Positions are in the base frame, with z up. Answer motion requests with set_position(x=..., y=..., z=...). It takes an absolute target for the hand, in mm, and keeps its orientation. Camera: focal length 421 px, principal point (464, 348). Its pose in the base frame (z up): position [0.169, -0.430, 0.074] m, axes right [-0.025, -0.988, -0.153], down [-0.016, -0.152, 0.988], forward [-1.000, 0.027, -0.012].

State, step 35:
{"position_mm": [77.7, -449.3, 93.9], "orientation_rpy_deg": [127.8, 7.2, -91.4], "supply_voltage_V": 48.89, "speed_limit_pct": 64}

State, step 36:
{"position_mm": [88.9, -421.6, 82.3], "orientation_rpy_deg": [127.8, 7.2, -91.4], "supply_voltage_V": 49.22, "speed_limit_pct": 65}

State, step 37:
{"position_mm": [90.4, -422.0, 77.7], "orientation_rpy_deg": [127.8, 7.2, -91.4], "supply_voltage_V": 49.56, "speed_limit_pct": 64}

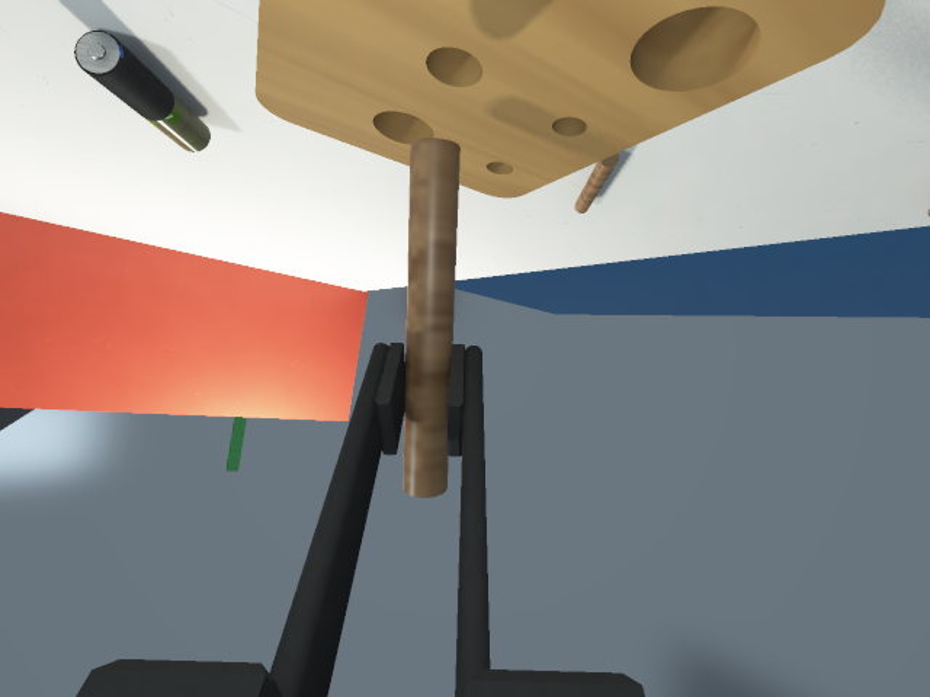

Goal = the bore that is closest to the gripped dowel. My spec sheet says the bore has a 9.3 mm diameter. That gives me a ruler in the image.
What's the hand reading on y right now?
-422.0
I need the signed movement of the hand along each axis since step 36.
[1.5, -0.4, -4.6]
